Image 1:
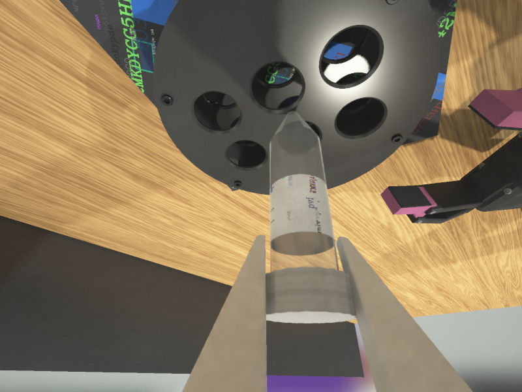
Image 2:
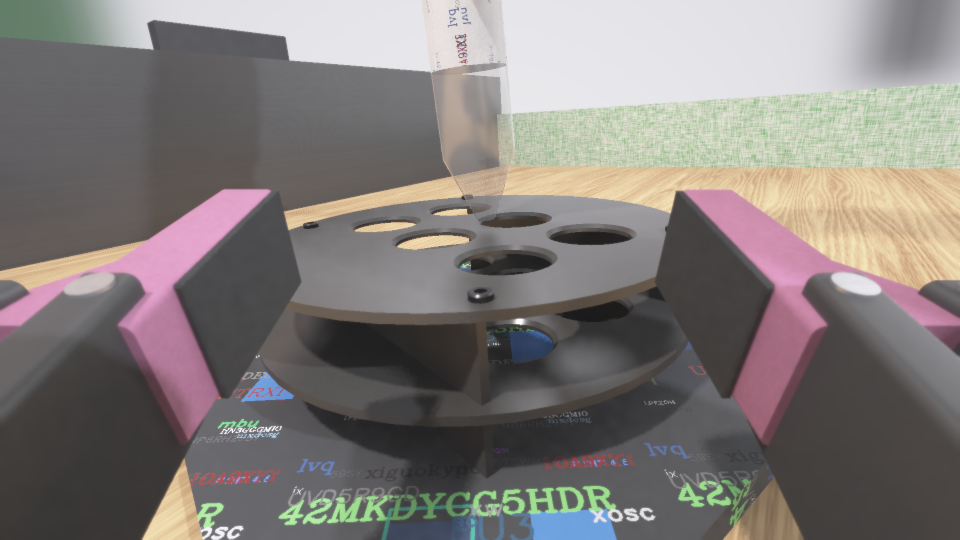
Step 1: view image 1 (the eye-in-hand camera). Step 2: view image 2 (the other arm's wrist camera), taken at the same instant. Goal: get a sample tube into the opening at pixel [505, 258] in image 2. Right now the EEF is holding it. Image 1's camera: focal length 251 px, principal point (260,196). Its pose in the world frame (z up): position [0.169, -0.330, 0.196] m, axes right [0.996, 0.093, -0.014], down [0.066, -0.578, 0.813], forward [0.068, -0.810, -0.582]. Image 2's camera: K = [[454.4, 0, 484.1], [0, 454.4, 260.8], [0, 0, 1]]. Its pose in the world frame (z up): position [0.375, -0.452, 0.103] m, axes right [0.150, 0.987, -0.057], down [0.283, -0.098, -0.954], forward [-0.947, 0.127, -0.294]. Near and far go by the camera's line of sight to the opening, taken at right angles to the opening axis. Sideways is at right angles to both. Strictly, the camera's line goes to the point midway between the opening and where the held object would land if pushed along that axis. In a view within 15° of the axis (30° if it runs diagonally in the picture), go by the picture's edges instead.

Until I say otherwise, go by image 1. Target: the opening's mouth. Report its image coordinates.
(360,119)

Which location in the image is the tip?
(292,115)

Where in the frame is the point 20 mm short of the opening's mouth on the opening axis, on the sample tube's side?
(367,140)

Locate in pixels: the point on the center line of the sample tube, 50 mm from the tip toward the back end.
(297,180)

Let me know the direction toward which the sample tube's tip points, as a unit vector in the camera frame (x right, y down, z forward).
[0.02, -0.84, 0.54]

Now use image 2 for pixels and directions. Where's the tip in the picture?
(486,219)

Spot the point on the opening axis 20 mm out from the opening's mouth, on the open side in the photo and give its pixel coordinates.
(502,195)

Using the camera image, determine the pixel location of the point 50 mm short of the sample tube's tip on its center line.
(471,88)

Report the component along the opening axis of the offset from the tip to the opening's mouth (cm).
0.36 cm

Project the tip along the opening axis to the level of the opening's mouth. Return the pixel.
(486,227)

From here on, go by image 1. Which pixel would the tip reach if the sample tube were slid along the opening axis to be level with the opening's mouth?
(292,112)

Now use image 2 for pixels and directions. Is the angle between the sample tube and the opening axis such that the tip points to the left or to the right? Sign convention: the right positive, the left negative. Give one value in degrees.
3

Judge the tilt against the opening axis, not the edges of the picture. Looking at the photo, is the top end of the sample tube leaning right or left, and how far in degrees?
Left, 3°

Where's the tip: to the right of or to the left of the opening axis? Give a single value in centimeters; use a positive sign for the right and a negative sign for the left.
-0.59

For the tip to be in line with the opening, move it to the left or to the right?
right

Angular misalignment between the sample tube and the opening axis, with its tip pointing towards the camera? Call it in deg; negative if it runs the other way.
-1

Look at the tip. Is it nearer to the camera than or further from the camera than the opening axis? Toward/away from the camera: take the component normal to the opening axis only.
further

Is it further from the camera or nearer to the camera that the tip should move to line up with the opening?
nearer
